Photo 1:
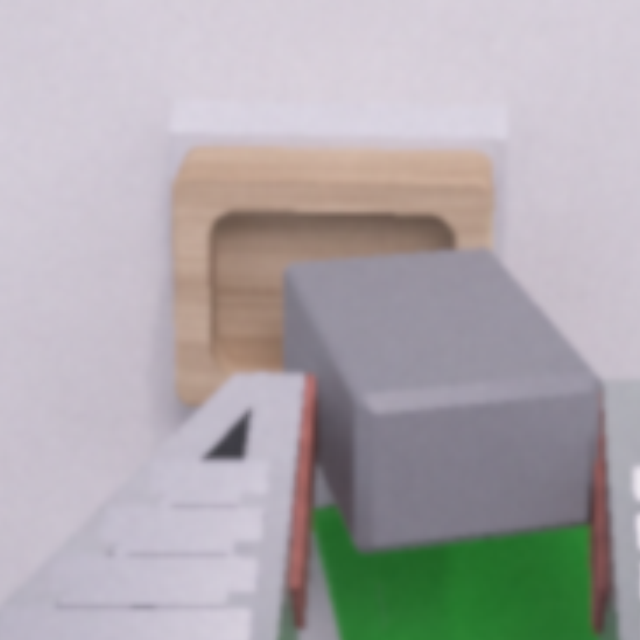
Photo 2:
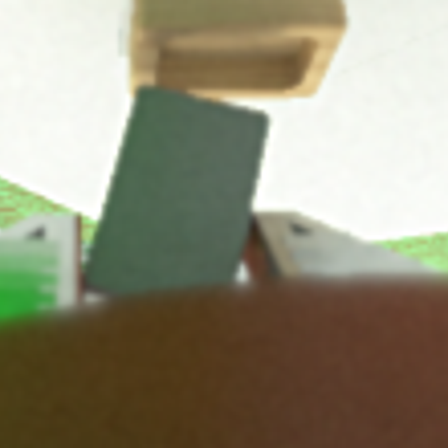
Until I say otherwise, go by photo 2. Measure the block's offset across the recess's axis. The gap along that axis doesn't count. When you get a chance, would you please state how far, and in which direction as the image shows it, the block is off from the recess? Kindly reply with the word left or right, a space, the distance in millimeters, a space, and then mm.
left 4.4 mm
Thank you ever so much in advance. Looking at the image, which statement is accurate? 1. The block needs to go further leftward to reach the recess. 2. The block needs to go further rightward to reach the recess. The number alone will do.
2
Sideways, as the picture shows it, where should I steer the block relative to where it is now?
Further right
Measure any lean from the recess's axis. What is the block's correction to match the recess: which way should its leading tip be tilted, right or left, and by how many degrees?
Left, 15.7 degrees
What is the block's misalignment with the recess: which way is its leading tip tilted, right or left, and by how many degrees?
Right, 15.7 degrees
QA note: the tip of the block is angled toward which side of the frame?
Right
